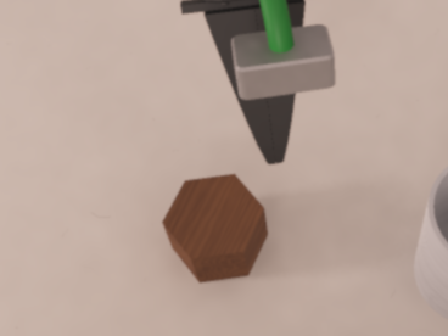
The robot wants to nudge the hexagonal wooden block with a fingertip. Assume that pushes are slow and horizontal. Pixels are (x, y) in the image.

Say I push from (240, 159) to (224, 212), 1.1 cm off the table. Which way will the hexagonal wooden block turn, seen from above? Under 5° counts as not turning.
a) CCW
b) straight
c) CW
b
